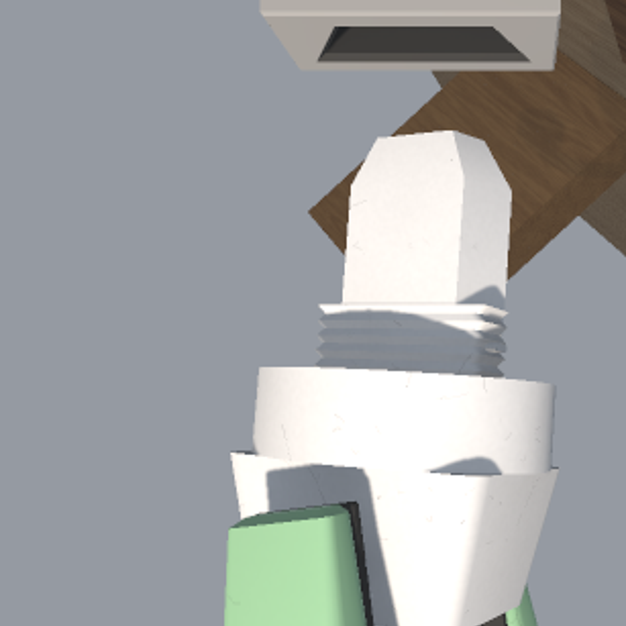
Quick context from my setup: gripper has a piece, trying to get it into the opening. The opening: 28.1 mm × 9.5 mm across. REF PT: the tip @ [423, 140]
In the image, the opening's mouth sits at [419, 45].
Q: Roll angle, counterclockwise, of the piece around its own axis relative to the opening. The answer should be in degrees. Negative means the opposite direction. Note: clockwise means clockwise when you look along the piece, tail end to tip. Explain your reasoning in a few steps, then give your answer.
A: Across its tip, its midline runs from [374, 145] to [475, 134]
Matched to the opening, that would run from [365, 136] to [481, 143]
So it's rolled about 24° counterclockwise
So: +24

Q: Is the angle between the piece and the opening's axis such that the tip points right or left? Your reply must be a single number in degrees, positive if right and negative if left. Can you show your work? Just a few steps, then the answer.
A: Tip at [423, 140]
50 mm back along its center line: [398, 500]
If it were straight, that would be at [421, 499]
The difference has a component of 23.8 px left
At about 7.39 px/mm, that's 23.8 / 7.39 = 3.2 mm
Its tail end leans asin(3.2 / 50) = 4° that way, so its tip points right
So: +4

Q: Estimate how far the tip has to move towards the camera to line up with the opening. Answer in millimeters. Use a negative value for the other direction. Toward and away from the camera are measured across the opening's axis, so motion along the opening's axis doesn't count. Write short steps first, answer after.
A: Tip at [423, 140], opening at [419, 45]
Gap along the axis ≈ 12.3 mm
Pushed straight in, it lands at [423, 54]
Its miss has a component of 8.4 px farther from the camera
Scale that way ≈ 3.03 px/mm
Offset = 8.4 / 3.03 = 2.8 mm
So: +2.8

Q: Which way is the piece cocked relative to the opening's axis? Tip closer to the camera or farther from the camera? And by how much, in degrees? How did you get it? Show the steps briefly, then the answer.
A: If it were straight, the piece would be seen about 73° from end-on
It's seen about 71° from end-on
Its tail end leans 73 - 71 = 2° closer to the camera, so its tip points farther from the camera
So: 2° farther

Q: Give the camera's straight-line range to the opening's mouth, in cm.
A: 11.6 cm

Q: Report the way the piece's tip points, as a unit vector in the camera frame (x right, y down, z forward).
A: [0.06, -1.00, 0.08]

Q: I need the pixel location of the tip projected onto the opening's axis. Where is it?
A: [419, 133]
